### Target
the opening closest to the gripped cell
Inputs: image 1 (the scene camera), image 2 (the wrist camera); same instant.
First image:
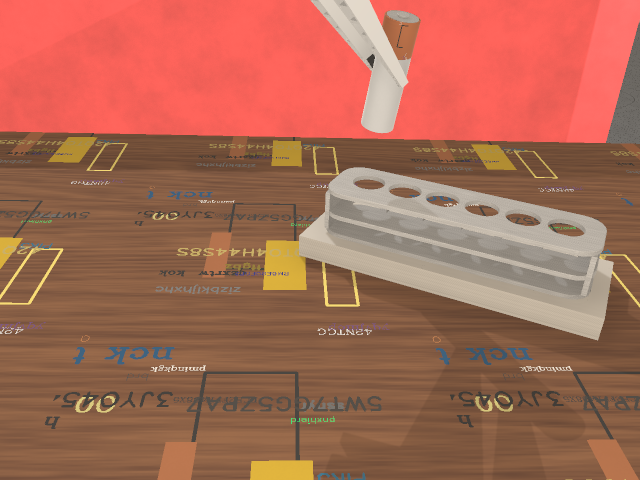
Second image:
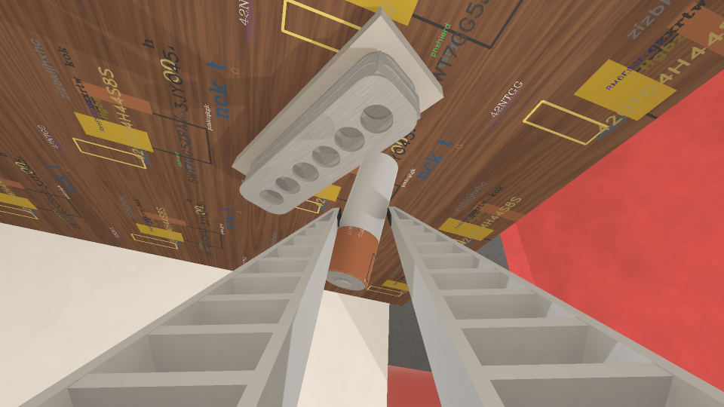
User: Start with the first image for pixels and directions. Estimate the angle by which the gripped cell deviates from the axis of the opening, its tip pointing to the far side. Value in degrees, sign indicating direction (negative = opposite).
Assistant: 7
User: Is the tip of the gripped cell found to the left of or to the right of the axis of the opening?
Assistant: Right
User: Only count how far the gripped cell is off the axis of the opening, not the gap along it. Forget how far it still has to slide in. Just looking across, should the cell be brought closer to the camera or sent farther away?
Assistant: closer
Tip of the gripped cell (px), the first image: [377, 125]
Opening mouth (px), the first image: [369, 182]
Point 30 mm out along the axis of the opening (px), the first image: [372, 139]
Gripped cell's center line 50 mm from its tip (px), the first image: [394, 50]
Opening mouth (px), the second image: [376, 119]
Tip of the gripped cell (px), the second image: [379, 165]
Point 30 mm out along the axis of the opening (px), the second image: [373, 150]
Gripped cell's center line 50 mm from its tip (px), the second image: [356, 241]
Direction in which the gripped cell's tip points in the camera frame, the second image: [0.26, -0.79, 0.56]
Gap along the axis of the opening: 37.4 mm
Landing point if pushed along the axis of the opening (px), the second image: [382, 125]
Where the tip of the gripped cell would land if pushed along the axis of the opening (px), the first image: [372, 179]
